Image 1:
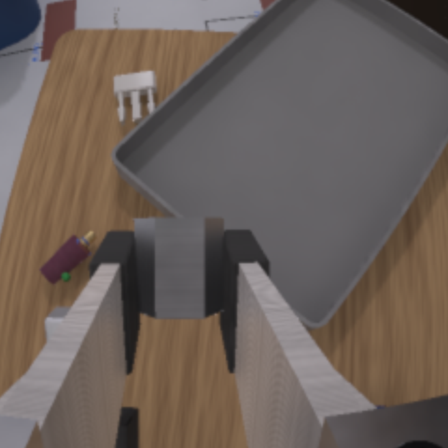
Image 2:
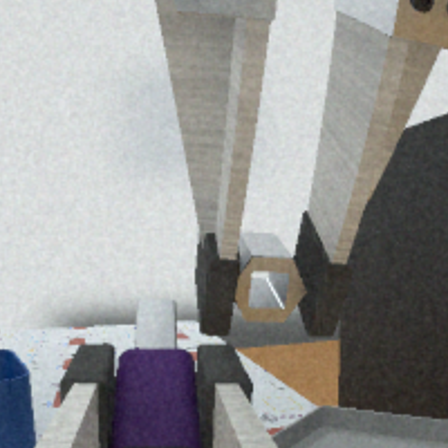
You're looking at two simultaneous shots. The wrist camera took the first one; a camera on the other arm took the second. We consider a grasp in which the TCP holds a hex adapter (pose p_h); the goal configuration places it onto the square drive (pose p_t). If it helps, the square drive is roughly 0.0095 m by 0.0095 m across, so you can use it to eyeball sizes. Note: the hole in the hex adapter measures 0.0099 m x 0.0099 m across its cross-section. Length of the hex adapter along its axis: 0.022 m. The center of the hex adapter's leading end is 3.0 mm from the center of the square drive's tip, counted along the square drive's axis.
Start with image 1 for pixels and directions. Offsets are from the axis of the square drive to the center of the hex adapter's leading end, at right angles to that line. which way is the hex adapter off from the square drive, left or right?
right

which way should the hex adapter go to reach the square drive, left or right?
left

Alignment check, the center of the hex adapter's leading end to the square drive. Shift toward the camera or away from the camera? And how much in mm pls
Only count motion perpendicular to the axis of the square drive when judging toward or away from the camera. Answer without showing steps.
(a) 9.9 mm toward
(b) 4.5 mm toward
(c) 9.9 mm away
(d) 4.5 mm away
c

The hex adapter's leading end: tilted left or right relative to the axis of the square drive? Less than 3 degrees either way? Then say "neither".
neither

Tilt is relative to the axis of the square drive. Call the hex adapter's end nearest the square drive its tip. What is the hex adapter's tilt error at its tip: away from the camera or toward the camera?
The tip is off by 10° toward the camera.

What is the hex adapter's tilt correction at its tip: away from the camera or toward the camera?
The tip needs 10° away from the camera.

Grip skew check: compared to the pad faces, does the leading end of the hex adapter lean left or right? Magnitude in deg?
0 degrees
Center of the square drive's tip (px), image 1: (66, 312)
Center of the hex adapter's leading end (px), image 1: (179, 311)
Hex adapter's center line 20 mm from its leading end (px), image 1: (179, 227)
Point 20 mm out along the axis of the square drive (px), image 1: (61, 236)
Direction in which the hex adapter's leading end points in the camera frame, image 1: [0.01, 0.99, -0.12]
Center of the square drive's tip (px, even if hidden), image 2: (156, 313)
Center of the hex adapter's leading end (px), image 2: (269, 290)
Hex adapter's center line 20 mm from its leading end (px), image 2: (255, 264)
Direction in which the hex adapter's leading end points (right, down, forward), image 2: [0.03, 0.35, -0.94]
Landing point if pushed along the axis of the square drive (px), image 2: (271, 297)
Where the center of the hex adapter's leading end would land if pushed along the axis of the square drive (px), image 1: (179, 323)
